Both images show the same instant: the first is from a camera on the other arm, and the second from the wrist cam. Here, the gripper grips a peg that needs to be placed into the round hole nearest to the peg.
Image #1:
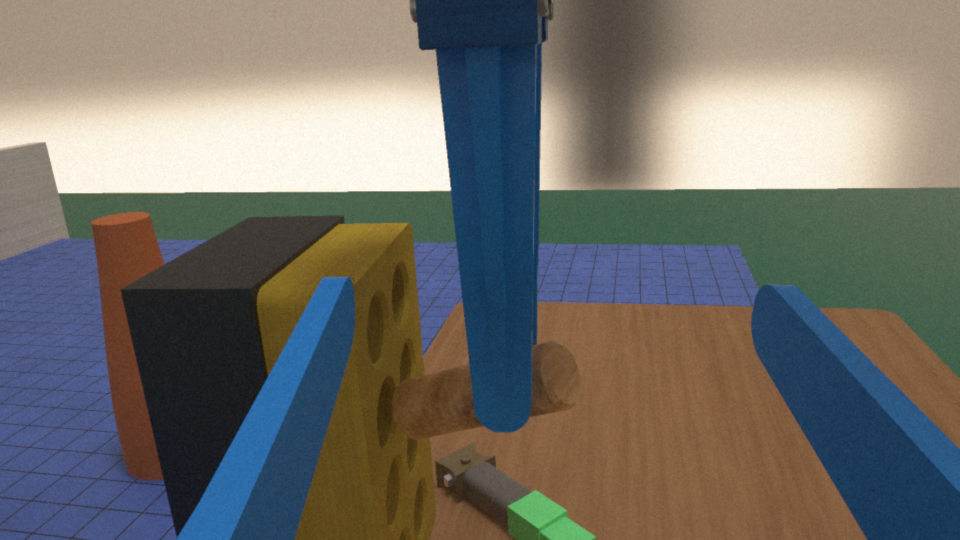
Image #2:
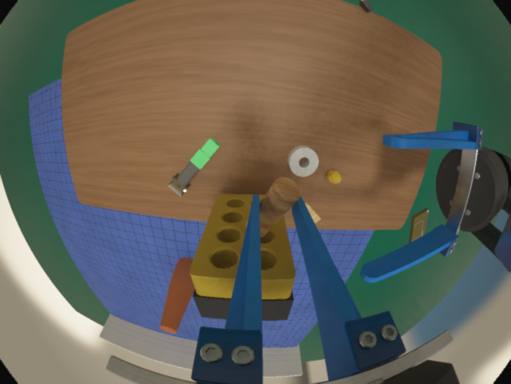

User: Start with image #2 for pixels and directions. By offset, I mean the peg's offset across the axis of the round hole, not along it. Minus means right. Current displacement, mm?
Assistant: 5.3 mm
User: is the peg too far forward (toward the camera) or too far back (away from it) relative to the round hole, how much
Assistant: too far back, 1.2 mm
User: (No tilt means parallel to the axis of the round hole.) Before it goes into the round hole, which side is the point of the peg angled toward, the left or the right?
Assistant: It's angled toward the left.
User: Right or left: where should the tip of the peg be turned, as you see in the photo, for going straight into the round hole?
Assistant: right
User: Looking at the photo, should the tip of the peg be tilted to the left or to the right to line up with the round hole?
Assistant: To the right.
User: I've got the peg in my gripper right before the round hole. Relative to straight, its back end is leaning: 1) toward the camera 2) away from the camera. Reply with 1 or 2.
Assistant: 1
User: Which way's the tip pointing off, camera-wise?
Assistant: Away from the camera.
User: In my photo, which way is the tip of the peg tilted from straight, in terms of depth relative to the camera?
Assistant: Away from the camera
